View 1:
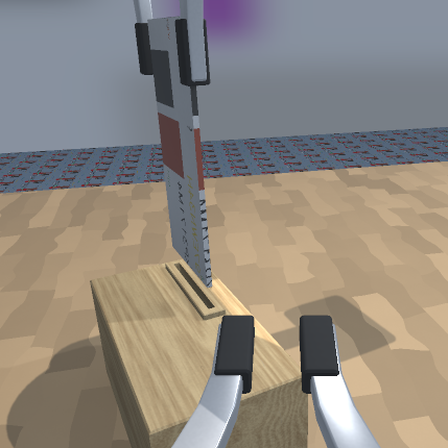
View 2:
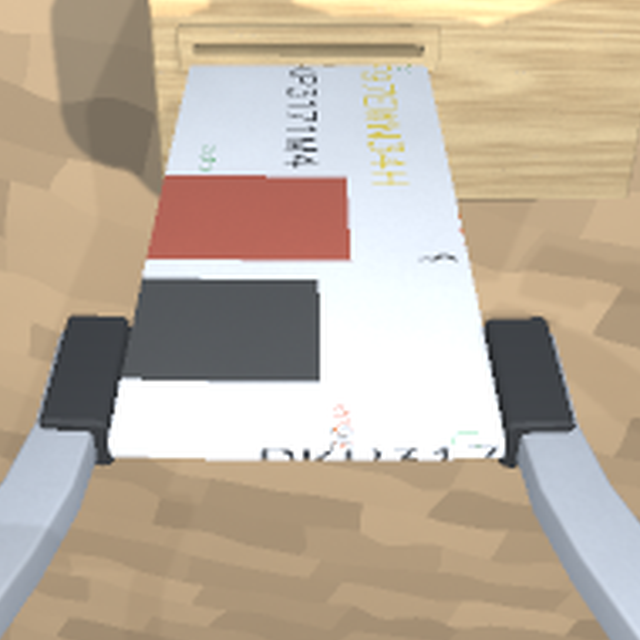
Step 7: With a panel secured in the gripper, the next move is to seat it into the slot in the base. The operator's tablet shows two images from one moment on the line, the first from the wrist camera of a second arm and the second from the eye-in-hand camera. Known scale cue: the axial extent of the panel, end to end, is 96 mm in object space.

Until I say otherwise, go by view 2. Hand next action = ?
It's lined up and straight, so slide it straight in.
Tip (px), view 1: (190, 265)
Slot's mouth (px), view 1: (192, 283)
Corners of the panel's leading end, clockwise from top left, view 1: (172, 246), (176, 245), (212, 287), (207, 288)
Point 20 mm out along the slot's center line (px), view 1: (188, 240)
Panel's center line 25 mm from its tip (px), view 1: (185, 209)
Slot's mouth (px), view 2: (308, 50)
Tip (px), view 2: (308, 70)
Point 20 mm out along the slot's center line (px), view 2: (308, 97)
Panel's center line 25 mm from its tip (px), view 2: (308, 136)
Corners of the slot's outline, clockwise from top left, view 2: (193, 43), (424, 44), (423, 57), (193, 56)
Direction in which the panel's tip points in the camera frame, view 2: [0.00, -0.51, 0.86]
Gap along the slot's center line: 8.9 mm
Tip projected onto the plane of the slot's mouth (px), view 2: (308, 50)
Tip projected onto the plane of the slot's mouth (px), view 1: (192, 283)
